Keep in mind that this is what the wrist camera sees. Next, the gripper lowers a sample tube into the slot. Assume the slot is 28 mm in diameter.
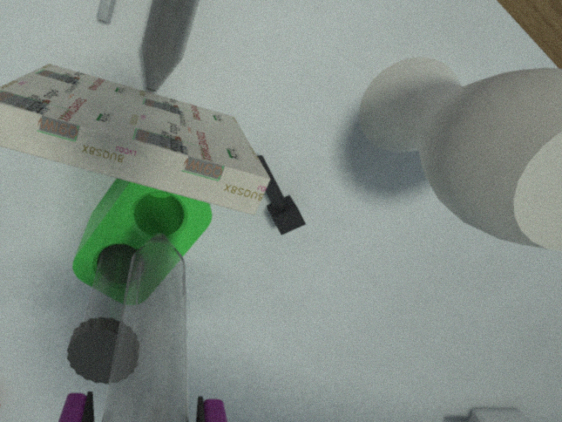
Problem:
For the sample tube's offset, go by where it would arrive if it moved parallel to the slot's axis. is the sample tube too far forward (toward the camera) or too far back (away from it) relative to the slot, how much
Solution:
too far back, 1.8 mm
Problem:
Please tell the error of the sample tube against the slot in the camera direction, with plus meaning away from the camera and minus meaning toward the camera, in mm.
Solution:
+1.8 mm
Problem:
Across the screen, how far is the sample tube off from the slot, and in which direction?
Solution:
1.1 mm to the right
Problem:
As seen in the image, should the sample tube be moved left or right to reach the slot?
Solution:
Left
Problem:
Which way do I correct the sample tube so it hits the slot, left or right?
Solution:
left
